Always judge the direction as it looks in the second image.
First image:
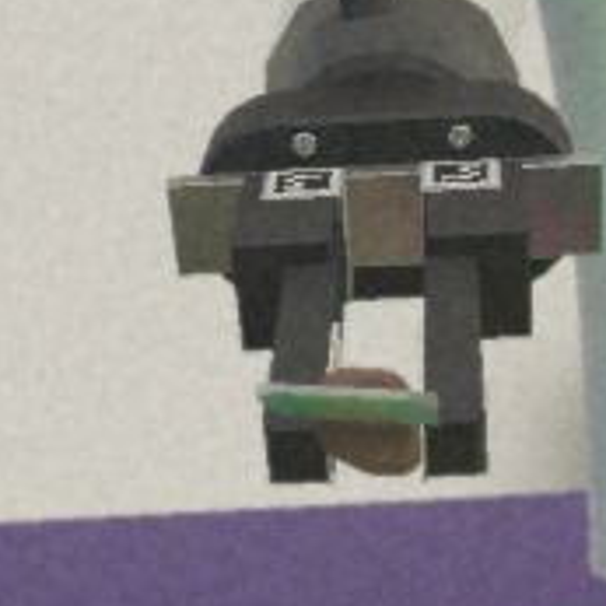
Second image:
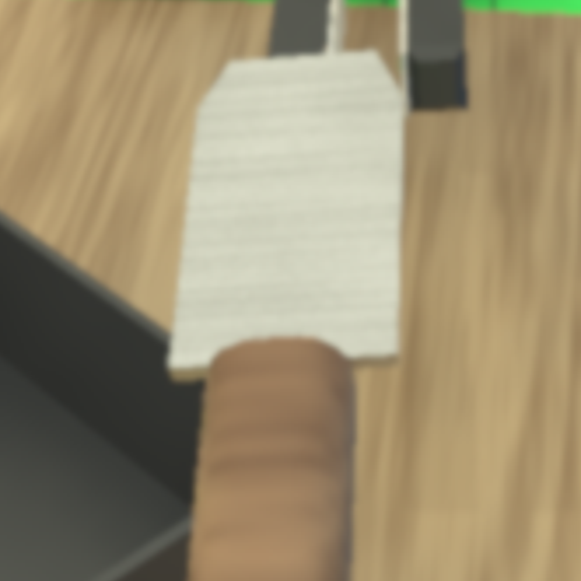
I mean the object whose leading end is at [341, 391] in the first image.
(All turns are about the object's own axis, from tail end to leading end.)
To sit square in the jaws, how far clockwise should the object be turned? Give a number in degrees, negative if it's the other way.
6

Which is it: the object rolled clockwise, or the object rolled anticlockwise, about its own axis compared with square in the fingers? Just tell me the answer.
anticlockwise
